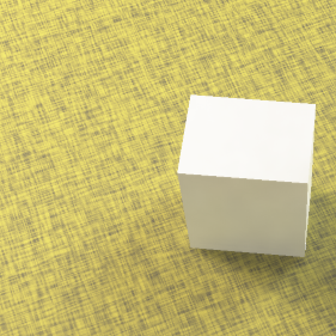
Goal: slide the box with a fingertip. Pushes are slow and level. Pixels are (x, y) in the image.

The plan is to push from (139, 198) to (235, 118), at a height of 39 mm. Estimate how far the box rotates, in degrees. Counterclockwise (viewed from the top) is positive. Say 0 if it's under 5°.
-33
